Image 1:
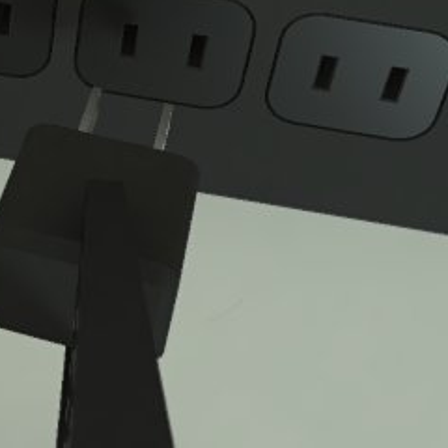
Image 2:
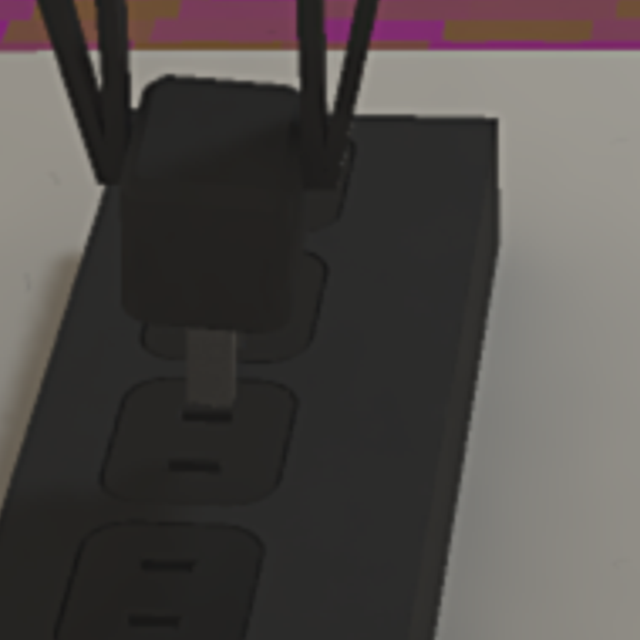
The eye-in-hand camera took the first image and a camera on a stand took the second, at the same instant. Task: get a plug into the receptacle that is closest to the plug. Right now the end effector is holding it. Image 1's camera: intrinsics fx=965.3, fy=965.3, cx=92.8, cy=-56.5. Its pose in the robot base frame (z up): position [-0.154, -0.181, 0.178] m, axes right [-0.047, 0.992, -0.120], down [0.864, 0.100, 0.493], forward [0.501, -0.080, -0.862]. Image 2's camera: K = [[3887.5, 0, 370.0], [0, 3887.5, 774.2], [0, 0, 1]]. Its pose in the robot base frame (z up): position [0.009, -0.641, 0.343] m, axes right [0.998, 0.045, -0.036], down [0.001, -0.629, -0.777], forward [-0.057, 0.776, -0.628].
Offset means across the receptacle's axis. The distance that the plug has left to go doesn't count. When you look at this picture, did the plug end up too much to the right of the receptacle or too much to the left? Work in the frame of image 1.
left
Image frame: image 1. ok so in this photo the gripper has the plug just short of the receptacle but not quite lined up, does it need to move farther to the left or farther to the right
farther to the right
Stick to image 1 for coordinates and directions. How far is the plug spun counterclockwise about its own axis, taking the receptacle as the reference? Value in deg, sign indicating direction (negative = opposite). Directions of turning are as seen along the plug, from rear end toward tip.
0.6
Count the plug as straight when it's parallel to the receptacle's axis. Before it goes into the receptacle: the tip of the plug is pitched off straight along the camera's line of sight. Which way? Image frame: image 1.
Toward the lens
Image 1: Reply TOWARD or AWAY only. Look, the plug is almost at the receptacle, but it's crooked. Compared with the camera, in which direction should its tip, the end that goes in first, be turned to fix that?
AWAY
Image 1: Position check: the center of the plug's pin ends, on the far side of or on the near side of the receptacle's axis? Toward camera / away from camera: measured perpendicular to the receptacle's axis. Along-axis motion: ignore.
Far side
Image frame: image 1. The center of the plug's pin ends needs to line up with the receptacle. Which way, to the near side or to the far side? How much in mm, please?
3.6 mm to the near side
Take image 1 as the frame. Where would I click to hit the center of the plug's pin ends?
[131, 107]
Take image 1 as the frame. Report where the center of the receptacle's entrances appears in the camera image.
[162, 46]
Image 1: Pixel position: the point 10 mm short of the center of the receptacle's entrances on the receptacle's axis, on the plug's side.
[159, 79]
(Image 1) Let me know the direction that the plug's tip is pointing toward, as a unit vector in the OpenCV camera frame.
[0.23, -0.54, 0.81]
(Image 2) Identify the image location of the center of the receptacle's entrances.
[199, 440]
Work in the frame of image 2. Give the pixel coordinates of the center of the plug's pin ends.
[215, 374]
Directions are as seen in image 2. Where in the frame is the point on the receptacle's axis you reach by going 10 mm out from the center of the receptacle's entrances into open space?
[195, 381]
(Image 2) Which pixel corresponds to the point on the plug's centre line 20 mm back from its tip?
[216, 260]
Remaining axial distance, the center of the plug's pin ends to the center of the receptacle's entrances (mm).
14.1 mm
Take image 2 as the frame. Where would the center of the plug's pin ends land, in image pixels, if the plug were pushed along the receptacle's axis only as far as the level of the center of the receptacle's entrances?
[221, 457]
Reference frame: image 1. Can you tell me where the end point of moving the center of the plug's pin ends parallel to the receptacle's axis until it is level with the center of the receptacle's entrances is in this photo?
[137, 59]
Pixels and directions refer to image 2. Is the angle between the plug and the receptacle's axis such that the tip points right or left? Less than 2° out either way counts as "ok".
Left
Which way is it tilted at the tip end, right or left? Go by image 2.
left
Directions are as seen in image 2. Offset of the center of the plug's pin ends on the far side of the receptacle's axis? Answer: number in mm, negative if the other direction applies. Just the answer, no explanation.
-4.8
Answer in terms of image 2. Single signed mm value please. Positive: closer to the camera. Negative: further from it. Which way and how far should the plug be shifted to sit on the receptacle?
-4.8
